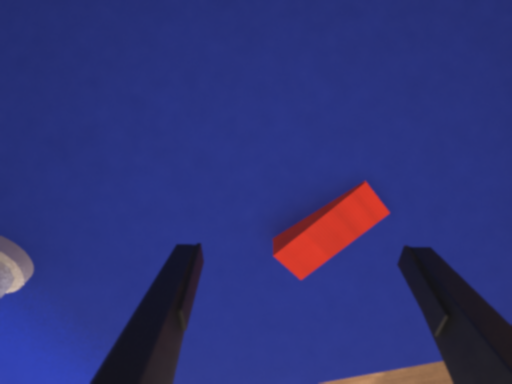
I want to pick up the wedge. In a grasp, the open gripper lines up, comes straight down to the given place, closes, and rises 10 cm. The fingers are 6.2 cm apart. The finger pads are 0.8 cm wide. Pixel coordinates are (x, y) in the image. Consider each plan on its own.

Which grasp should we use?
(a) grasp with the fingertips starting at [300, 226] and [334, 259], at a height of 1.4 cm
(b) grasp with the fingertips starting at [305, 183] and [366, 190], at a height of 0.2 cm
(a)

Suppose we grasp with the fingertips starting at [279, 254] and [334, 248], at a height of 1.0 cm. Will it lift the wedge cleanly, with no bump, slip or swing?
No.

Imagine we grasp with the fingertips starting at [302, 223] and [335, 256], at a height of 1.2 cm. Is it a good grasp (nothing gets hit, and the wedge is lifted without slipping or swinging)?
Yes
